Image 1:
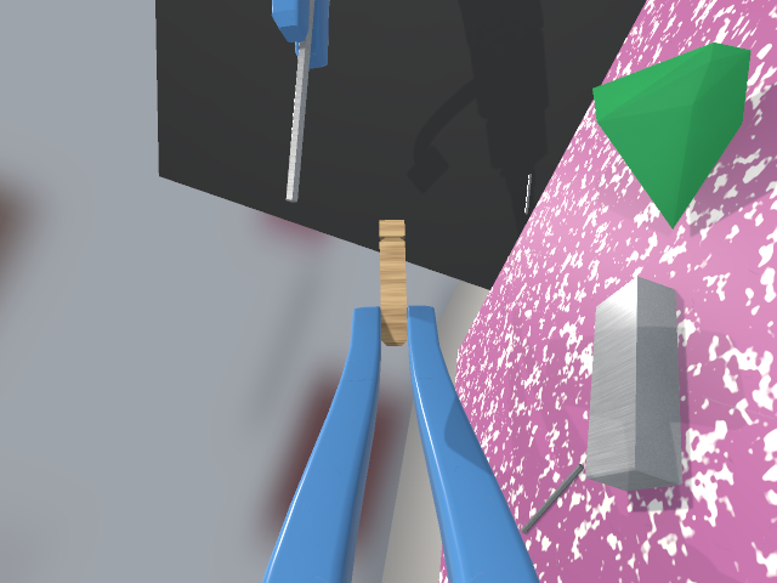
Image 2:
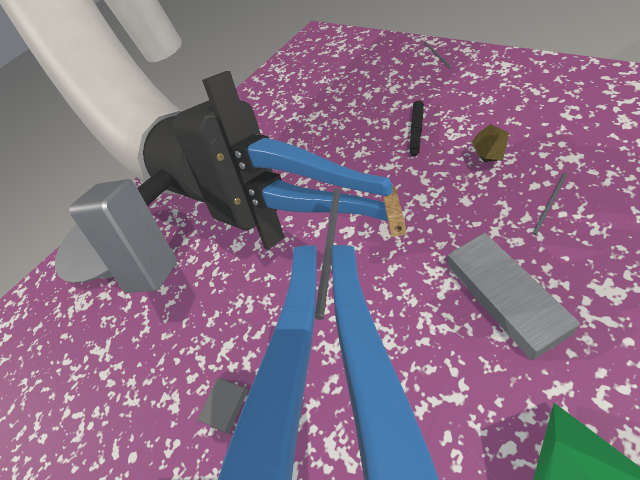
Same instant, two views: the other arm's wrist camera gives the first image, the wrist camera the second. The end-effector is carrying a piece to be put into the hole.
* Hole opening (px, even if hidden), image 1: [391, 222]
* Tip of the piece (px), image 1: [291, 201]
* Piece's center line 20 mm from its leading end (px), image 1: [298, 121]
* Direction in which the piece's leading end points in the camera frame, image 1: [-0.09, 1.00, 0.00]
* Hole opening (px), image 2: [397, 229]
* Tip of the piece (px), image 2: [337, 190]
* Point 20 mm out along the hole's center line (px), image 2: [404, 256]
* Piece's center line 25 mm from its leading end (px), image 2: [331, 228]
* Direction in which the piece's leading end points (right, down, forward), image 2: [0.10, -0.66, 0.75]
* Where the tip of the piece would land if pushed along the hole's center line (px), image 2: [337, 190]
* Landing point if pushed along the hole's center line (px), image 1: [291, 202]
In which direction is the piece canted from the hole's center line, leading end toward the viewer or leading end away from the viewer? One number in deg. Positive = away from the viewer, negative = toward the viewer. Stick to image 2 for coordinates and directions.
-6
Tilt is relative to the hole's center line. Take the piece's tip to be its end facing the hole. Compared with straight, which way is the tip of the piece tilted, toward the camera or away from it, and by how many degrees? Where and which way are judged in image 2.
Toward the camera, 6°
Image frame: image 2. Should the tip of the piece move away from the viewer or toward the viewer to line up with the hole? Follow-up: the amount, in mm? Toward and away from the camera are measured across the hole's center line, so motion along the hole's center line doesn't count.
23.9 mm away
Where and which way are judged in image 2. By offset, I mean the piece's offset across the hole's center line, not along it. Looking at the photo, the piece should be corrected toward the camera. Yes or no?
No
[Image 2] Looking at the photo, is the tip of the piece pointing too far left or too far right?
It's pointing too far right.
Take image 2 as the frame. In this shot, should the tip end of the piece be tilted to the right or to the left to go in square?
It should be tilted to the left.
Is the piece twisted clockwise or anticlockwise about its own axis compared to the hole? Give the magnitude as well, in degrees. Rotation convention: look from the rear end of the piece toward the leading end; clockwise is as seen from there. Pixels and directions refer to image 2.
Can't tell exactly from this view: somewhere between 29° clockwise and 5° anticlockwise. I'd look again from closer, or from another side.
